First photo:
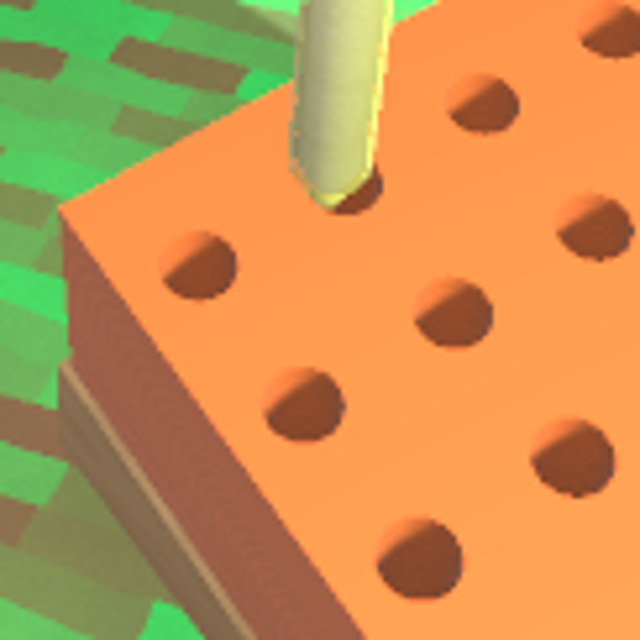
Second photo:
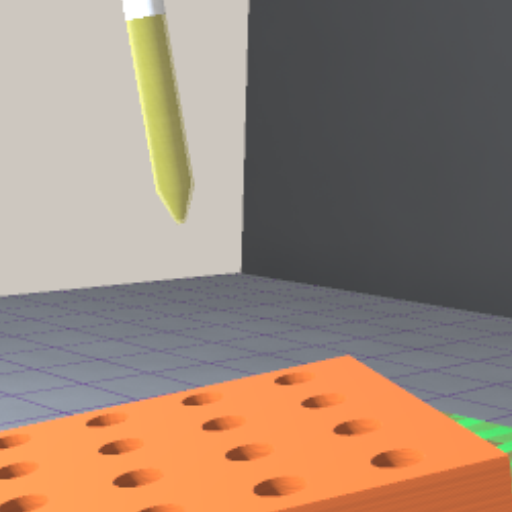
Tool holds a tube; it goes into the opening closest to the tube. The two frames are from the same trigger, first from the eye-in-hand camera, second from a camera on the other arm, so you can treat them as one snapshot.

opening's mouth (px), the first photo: (302, 404)
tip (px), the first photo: (325, 199)
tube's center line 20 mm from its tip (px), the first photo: (336, 91)
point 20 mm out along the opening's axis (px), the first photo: (311, 323)
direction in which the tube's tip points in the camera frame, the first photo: [0.01, 0.64, 0.77]
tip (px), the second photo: (181, 222)
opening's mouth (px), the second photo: (202, 398)
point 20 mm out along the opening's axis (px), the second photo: (188, 317)
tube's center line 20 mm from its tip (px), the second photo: (166, 136)
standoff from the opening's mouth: 43 mm
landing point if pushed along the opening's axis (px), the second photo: (211, 398)
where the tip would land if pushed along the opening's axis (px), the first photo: (305, 386)
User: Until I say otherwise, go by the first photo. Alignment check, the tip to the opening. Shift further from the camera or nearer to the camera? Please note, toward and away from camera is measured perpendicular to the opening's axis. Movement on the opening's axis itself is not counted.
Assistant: nearer
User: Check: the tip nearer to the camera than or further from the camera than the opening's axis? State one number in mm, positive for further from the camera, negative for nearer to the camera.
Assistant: 2
